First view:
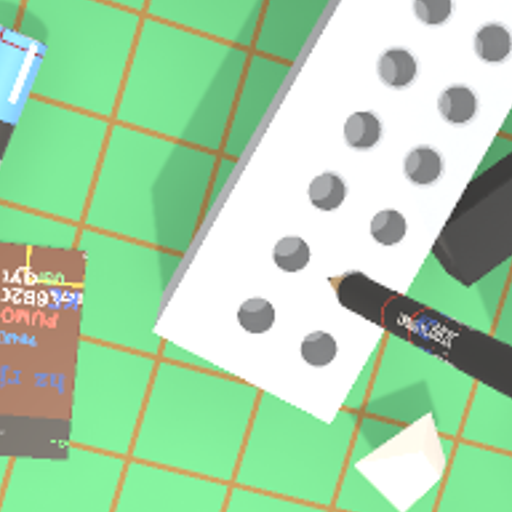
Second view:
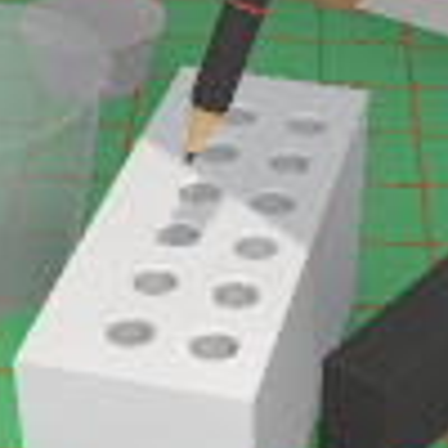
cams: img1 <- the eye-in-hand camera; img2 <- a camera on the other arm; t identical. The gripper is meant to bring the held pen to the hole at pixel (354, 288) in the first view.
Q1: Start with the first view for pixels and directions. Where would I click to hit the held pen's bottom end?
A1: (328, 278)

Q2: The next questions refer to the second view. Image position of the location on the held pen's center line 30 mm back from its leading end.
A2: (239, 20)

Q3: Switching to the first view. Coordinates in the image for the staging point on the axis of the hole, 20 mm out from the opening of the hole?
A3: (364, 301)

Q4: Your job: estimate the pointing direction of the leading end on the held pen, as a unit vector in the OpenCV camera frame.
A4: [-0.48, -0.21, 0.85]

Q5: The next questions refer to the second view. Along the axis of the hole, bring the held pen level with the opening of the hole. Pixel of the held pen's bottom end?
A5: (187, 281)

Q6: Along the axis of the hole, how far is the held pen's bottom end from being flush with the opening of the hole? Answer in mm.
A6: 26 mm

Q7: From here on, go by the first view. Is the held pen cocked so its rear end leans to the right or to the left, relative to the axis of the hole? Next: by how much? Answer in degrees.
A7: right, 17°

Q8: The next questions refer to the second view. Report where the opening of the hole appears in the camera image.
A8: (235, 291)

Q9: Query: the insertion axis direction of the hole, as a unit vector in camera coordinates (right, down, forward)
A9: [-0.05, 0.72, 0.69]

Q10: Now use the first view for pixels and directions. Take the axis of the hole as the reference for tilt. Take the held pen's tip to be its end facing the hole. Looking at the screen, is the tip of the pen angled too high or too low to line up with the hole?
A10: Too high

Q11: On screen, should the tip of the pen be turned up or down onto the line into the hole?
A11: down

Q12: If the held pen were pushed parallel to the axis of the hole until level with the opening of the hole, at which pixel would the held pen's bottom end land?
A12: (318, 263)

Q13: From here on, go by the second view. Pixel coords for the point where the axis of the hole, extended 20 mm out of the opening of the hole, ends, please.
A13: (236, 202)

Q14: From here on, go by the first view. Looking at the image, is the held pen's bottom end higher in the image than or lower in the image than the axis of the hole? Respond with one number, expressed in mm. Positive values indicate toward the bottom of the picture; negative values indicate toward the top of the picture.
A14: -6

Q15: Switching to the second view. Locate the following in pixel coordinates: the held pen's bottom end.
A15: (186, 165)

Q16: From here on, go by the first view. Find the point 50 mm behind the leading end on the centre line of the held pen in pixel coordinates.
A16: (438, 334)

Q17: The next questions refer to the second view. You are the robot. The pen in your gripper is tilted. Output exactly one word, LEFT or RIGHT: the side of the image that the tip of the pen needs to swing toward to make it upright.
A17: RIGHT

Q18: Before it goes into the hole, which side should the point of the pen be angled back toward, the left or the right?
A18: It should be angled back toward the right.

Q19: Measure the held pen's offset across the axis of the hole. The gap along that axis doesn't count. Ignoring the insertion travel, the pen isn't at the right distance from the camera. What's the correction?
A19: Bring it closer to the camera.
